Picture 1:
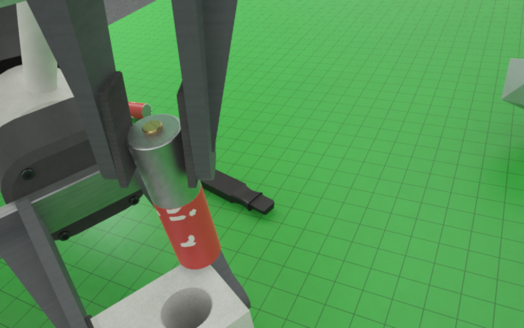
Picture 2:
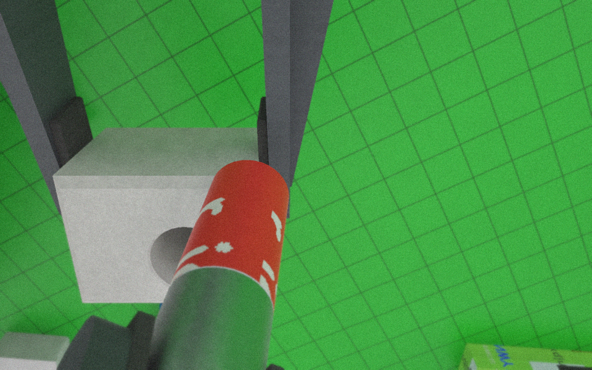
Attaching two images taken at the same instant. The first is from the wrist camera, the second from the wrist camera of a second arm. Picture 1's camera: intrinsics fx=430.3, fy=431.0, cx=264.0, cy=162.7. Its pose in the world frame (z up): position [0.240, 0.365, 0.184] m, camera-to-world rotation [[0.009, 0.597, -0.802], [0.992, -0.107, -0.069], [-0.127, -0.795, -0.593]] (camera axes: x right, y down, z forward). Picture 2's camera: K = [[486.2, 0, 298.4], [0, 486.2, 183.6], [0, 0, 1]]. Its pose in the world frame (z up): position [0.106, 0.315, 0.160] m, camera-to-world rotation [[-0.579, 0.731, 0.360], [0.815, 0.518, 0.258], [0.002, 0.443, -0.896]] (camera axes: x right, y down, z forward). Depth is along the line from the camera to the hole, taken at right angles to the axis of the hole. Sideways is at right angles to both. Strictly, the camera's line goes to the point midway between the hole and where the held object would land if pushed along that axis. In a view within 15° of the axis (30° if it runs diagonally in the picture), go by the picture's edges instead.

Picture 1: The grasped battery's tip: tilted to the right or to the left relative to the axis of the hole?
right

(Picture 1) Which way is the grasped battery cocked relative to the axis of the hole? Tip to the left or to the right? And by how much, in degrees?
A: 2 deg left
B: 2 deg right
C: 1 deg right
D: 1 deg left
B

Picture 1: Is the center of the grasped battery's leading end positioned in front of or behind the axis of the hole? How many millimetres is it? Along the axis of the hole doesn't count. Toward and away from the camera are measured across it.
behind, 18 mm

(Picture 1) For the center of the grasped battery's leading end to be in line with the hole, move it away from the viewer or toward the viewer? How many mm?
toward, 18 mm

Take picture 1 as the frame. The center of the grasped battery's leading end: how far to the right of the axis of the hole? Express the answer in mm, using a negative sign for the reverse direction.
9

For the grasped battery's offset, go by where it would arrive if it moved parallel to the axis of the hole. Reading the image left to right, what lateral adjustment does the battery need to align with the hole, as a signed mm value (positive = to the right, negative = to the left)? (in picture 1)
-9 mm

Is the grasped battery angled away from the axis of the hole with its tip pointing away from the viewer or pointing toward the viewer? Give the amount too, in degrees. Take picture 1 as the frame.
away, 6 deg

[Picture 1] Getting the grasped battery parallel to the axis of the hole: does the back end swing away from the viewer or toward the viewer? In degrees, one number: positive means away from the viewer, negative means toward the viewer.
6
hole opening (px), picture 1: (186, 307)
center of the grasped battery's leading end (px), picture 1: (199, 251)
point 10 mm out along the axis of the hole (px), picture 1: (177, 285)
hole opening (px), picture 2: (187, 260)
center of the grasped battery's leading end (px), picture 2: (250, 193)
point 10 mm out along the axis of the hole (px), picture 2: (176, 292)
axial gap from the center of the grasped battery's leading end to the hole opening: 1 mm
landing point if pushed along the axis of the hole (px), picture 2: (250, 190)
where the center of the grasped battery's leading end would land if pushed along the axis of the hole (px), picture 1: (200, 253)

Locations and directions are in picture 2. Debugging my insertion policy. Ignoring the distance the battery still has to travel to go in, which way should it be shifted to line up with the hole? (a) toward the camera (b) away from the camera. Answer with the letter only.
b

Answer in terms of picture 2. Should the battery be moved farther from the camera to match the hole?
Yes
